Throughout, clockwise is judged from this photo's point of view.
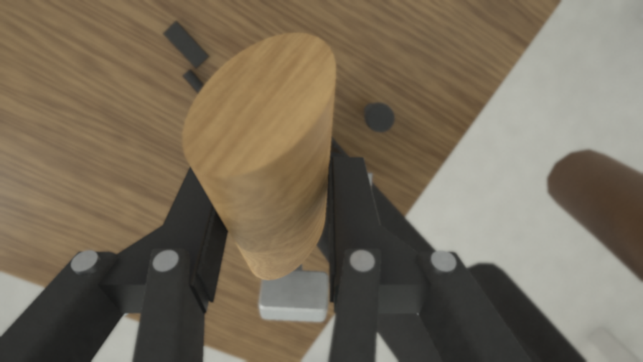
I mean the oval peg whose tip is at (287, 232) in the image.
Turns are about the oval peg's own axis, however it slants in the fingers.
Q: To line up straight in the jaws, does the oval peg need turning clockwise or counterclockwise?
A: Counterclockwise
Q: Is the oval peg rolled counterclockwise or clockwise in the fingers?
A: Clockwise
